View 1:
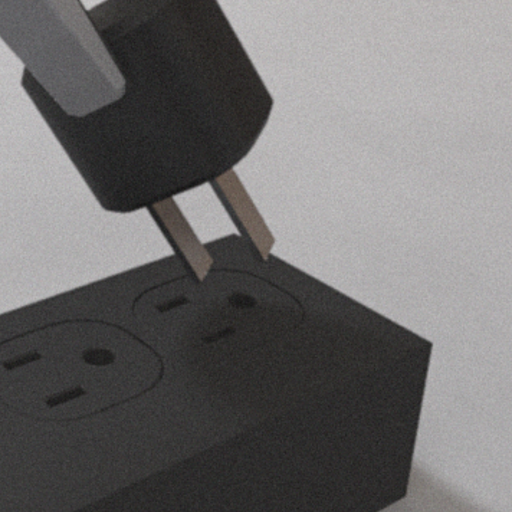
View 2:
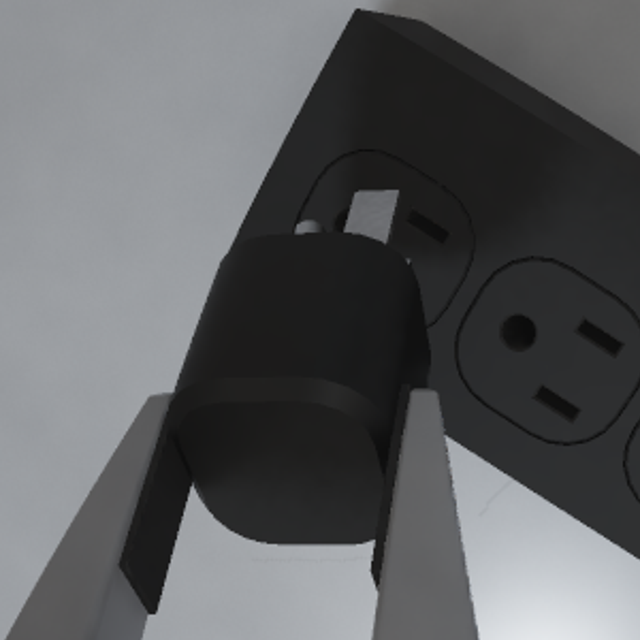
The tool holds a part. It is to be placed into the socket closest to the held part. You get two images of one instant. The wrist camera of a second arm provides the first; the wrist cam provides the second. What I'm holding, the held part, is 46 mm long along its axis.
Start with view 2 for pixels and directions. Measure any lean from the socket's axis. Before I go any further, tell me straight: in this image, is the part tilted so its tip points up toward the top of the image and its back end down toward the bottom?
Yes

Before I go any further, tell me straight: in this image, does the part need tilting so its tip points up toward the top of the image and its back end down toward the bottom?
No

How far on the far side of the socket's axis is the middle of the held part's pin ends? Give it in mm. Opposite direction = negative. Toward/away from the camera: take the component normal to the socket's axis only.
-1.5

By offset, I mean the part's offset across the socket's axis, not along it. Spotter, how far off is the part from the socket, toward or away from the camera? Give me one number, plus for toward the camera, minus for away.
+1.5 mm

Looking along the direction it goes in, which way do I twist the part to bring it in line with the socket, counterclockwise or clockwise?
Twist it 30° clockwise.
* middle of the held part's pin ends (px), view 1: (244, 247)
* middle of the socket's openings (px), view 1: (218, 309)
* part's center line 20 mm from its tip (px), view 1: (185, 151)
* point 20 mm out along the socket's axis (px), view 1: (224, 207)
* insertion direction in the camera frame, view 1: [0.00, 0.86, 0.51]
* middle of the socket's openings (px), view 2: (380, 244)
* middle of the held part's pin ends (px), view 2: (350, 229)
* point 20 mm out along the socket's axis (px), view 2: (333, 264)
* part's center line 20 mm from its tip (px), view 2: (324, 324)
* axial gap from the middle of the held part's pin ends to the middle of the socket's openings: 13.3 mm
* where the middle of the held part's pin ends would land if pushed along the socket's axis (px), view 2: (380, 218)
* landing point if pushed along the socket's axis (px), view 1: (239, 314)
